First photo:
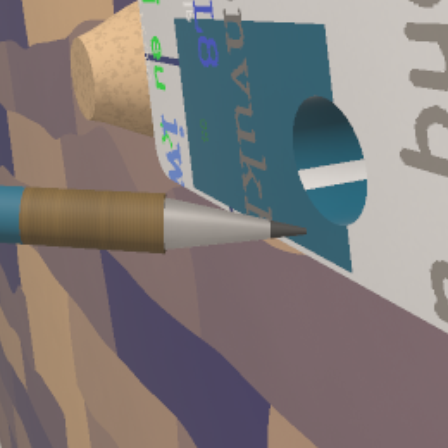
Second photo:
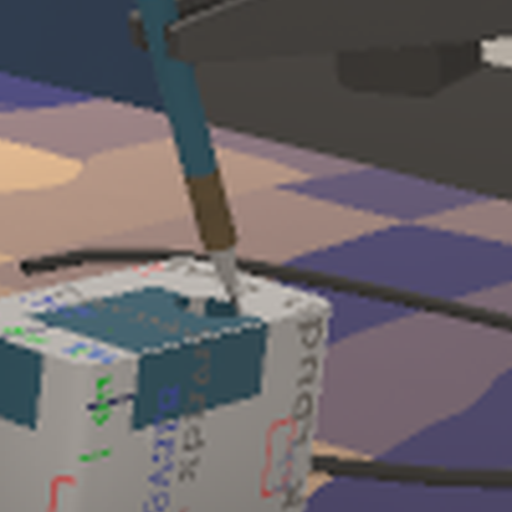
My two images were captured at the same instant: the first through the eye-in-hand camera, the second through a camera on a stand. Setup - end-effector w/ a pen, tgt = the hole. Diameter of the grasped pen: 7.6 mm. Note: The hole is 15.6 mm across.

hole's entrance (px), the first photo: (327, 160)
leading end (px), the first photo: (306, 231)
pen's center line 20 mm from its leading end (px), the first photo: (142, 222)
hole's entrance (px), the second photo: (209, 306)
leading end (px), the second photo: (237, 309)
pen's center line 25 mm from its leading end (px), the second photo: (211, 210)
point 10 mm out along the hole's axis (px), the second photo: (214, 262)
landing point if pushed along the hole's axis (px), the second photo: (236, 319)
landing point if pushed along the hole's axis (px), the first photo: (322, 228)
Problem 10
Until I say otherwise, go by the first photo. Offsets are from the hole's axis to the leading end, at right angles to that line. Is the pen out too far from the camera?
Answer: Yes
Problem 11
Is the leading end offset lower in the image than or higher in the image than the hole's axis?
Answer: lower
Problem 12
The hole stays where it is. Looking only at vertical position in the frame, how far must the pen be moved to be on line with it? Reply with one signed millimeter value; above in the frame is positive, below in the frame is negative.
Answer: +7.8 mm
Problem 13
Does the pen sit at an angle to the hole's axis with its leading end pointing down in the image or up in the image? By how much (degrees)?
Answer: 13° down
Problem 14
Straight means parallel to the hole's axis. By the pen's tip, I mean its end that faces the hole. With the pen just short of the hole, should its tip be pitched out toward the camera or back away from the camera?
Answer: Back away from the camera
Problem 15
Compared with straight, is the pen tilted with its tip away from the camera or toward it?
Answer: It's tilted with its tip toward the camera.
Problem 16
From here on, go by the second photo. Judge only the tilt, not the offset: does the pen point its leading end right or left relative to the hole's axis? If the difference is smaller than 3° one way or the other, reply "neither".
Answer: right
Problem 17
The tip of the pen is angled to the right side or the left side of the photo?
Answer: It is angled to the right side.
